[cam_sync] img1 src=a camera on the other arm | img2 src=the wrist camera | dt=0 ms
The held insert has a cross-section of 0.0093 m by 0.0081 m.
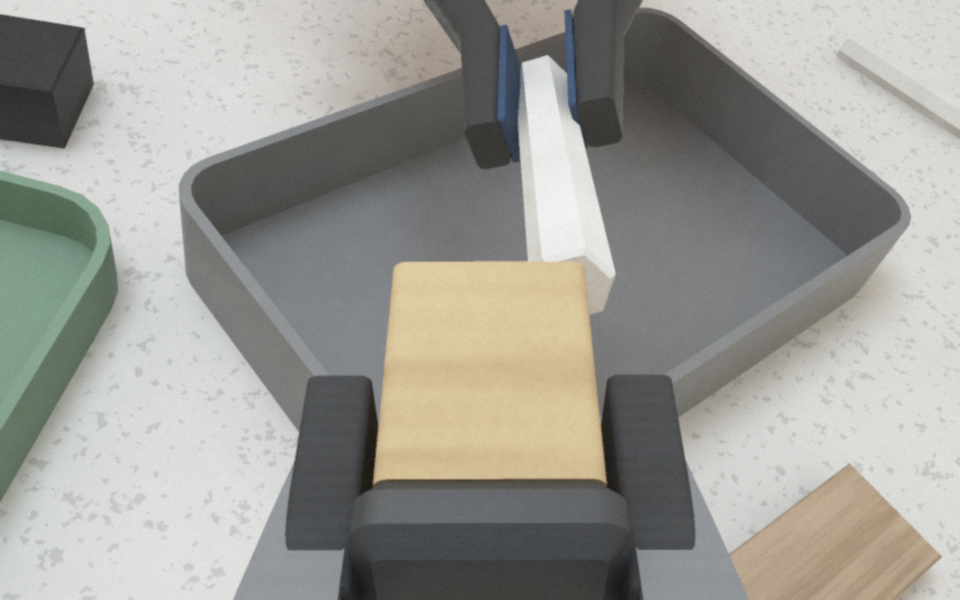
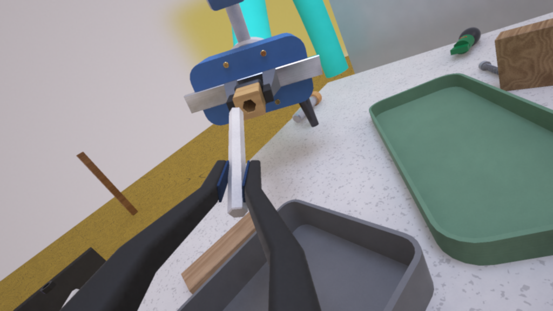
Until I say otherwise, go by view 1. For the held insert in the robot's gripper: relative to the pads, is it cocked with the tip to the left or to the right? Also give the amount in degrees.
right, 7 degrees
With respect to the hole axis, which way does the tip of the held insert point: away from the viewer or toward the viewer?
toward
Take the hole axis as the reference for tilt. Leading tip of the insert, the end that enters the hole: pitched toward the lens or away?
Toward the lens
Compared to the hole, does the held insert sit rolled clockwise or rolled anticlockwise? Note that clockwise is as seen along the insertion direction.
clockwise
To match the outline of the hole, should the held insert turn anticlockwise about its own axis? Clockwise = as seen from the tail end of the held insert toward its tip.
yes
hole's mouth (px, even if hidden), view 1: [489, 322]
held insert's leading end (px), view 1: [573, 287]
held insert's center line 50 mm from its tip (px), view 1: [548, 131]
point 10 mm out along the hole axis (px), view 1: [488, 254]
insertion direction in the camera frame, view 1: [0.00, 0.72, -0.69]
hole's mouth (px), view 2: [249, 106]
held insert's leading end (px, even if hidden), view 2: [236, 112]
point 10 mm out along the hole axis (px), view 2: [248, 111]
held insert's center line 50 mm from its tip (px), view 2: [237, 168]
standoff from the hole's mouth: 5 mm
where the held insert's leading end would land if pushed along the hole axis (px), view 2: [236, 109]
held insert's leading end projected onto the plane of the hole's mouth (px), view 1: [576, 321]
